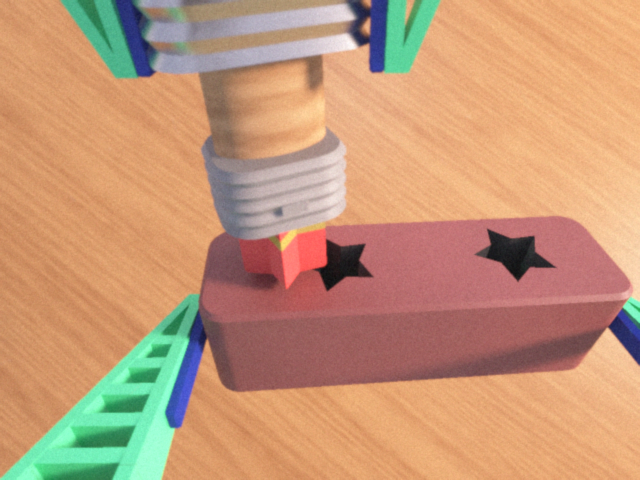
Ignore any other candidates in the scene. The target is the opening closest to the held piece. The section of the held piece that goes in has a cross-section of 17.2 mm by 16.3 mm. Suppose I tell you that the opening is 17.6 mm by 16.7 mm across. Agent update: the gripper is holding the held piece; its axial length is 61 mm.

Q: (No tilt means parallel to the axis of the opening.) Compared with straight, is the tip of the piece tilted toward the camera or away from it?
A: The tip is tilted 3° toward the camera.
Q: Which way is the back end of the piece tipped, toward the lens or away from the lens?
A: Away from the lens
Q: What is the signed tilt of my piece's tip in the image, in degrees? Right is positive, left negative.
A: 2°
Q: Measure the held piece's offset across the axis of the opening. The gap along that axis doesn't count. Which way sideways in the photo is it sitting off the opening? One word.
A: left
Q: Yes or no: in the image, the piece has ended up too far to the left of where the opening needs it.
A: Yes
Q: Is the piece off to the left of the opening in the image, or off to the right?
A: It's off to the left.
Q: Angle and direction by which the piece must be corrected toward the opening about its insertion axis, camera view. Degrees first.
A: 18° clockwise
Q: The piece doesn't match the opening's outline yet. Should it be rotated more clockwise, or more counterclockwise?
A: It should be rotated more clockwise.
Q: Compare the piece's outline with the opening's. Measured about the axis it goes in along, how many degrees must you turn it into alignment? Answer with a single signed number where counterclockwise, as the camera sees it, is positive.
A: -18 degrees
